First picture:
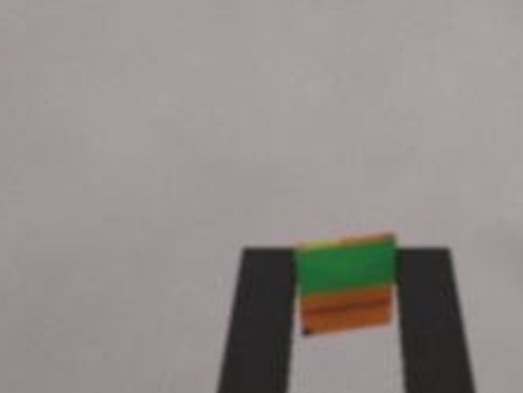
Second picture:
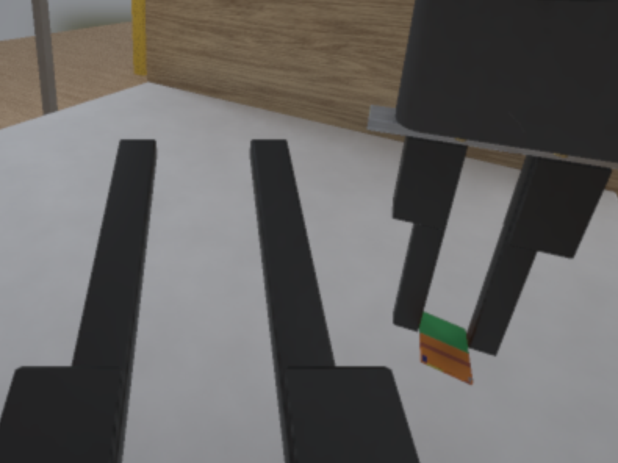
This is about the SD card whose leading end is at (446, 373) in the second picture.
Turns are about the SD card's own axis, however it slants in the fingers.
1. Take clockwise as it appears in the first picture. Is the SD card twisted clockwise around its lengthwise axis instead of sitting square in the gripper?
No
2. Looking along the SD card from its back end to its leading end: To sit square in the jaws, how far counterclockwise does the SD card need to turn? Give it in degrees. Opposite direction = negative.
-10
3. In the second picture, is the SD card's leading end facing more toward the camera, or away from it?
Toward
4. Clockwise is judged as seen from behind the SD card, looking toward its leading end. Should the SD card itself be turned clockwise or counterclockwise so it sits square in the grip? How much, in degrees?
Clockwise, 10 deg
